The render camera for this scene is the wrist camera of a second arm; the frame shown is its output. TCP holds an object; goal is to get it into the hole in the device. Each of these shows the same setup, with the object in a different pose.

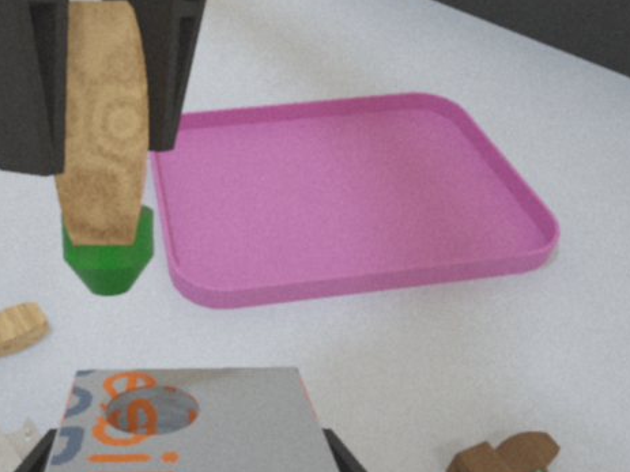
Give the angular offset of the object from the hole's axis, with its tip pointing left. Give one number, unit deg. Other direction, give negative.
0.0

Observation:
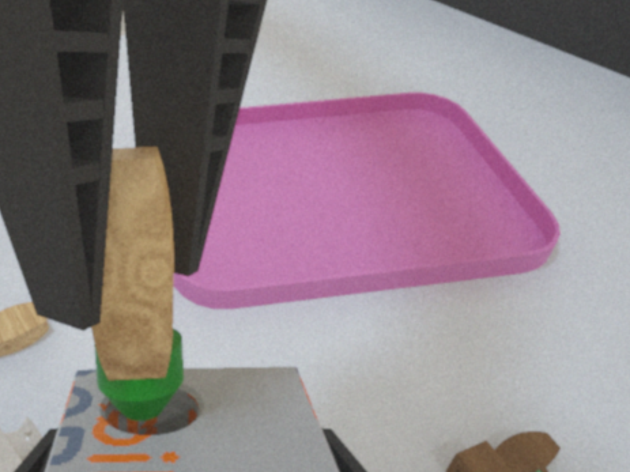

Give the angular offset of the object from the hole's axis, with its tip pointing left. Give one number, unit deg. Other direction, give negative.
-1.8

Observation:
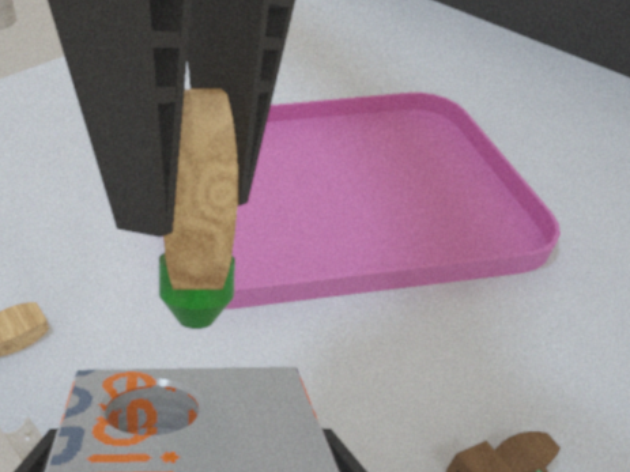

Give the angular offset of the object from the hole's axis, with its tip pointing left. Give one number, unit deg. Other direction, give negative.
+0.7

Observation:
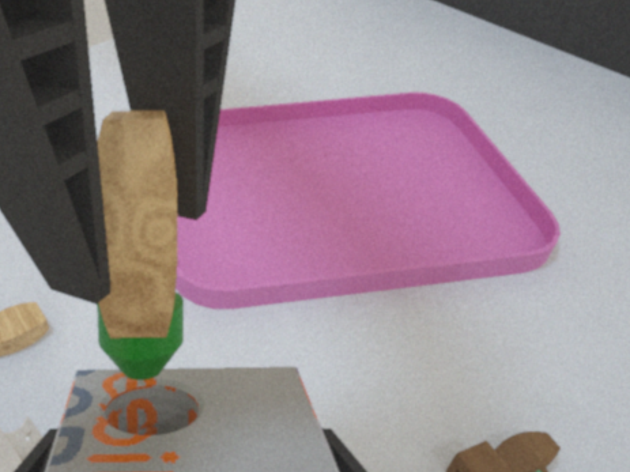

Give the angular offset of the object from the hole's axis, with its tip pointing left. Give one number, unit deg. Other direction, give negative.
0.0

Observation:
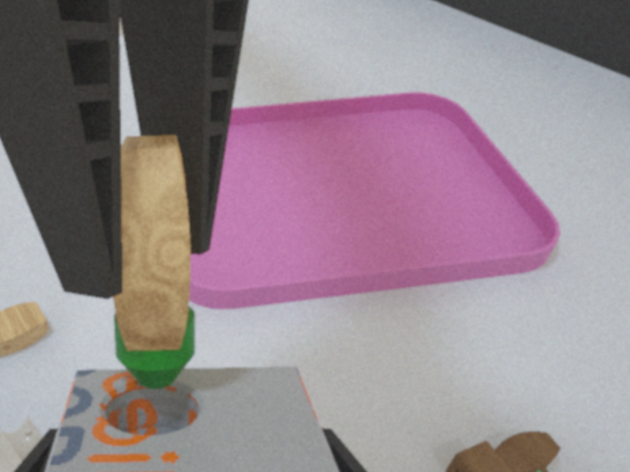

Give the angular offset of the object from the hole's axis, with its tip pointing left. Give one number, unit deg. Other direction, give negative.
-0.5

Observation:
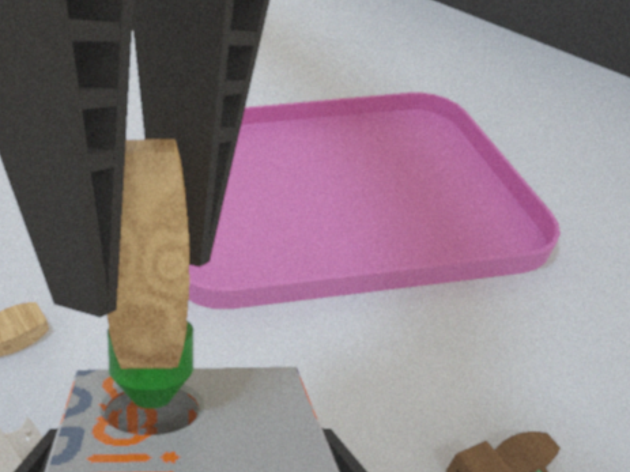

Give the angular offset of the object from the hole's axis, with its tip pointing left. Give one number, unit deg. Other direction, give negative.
0.0

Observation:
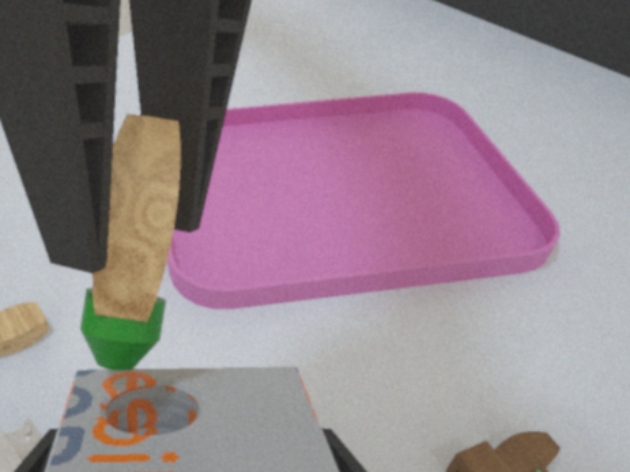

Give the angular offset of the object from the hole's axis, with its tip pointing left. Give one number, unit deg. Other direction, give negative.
+10.5

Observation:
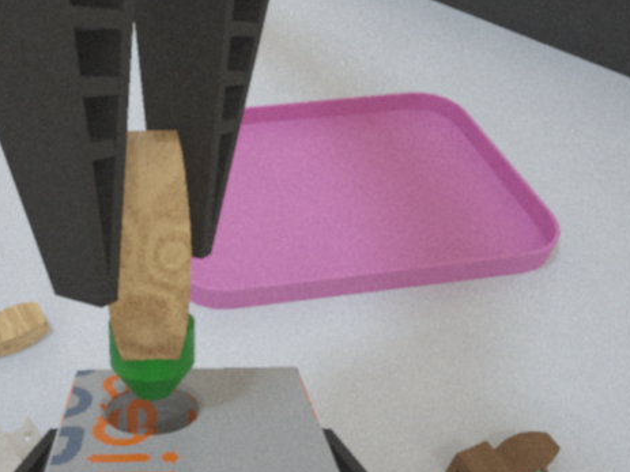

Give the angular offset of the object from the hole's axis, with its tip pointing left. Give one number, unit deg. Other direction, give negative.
0.0
